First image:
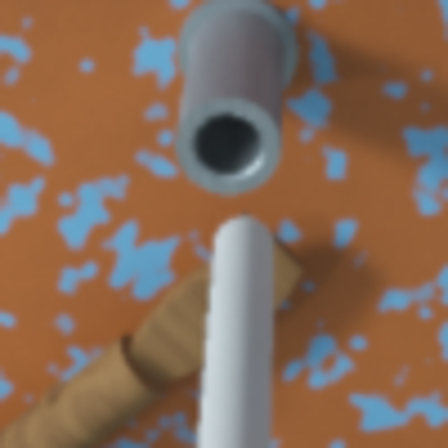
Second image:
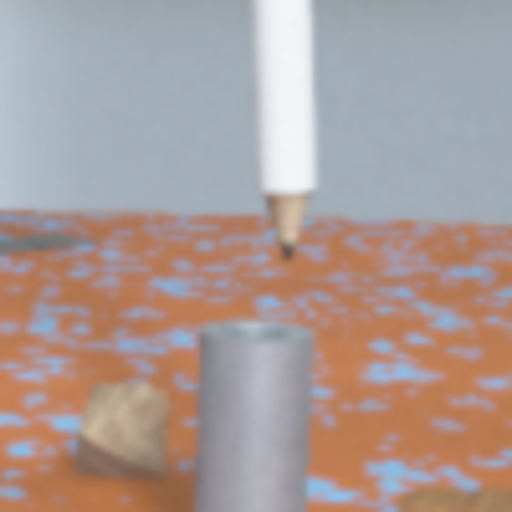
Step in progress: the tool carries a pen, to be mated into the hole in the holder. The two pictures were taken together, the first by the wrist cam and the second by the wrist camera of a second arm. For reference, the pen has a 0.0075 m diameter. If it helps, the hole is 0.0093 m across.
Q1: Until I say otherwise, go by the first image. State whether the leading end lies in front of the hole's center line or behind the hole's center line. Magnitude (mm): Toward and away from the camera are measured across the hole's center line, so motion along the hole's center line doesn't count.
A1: 5.9 mm behind
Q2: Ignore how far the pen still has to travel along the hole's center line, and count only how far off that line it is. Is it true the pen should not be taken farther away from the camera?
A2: Yes
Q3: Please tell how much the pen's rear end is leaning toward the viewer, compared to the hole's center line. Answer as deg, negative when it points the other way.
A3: +4
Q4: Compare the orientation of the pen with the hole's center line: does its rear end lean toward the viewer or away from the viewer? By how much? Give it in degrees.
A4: 4° toward
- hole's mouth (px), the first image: (228, 146)
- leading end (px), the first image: (245, 214)
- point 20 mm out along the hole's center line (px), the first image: (221, 214)
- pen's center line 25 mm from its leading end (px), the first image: (241, 299)
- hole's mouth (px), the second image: (257, 330)
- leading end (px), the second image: (287, 260)
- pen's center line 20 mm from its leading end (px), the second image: (284, 105)
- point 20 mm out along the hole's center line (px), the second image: (263, 173)
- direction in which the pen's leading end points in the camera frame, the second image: [0.05, 0.95, 0.29]
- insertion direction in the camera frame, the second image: [-0.01, 0.96, 0.28]
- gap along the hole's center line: 8.3 mm
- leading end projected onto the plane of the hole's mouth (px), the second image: (285, 324)
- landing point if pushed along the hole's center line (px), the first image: (247, 187)
